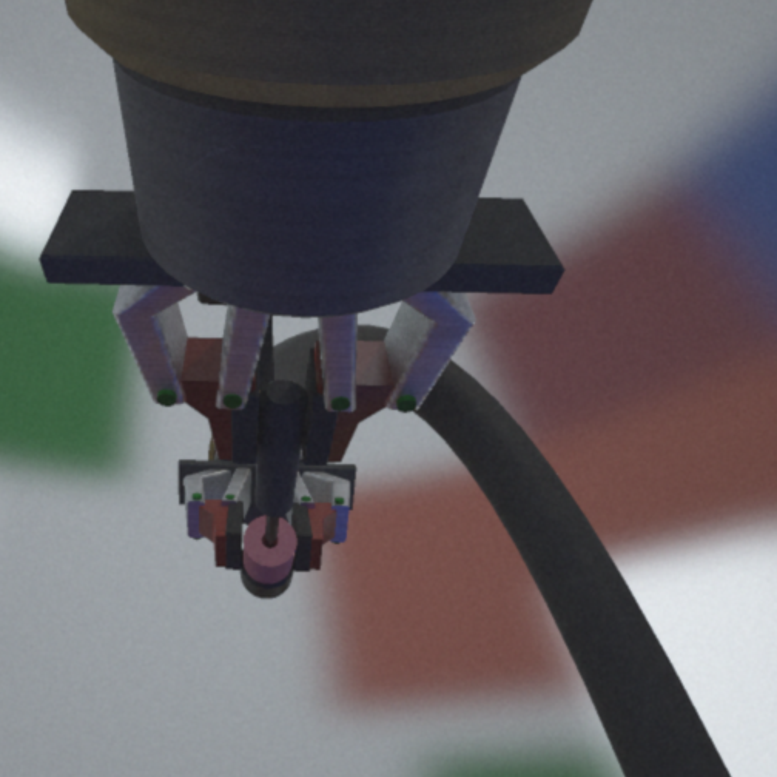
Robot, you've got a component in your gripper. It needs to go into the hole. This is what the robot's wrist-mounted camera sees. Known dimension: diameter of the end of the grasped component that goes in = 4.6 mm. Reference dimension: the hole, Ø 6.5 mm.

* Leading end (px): (270, 543)
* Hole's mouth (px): (269, 540)
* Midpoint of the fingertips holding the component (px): (279, 439)
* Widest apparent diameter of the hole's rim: 17 px
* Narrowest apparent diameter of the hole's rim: 16 px
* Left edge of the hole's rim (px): (261, 539)
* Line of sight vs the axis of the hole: 21 degrees
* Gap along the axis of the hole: 3 mm
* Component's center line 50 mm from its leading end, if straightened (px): (277, 482)
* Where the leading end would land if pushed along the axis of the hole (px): (270, 546)

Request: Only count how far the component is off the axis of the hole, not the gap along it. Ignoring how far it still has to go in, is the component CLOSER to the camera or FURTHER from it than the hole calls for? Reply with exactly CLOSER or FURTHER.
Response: CLOSER

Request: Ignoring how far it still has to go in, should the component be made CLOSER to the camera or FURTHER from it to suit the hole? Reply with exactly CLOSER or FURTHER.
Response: FURTHER

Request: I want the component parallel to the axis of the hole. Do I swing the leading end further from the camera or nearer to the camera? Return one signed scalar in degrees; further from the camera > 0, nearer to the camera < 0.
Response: 6

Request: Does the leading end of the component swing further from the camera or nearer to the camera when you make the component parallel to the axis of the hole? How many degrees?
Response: Further, 6 degrees
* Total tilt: 6 degrees
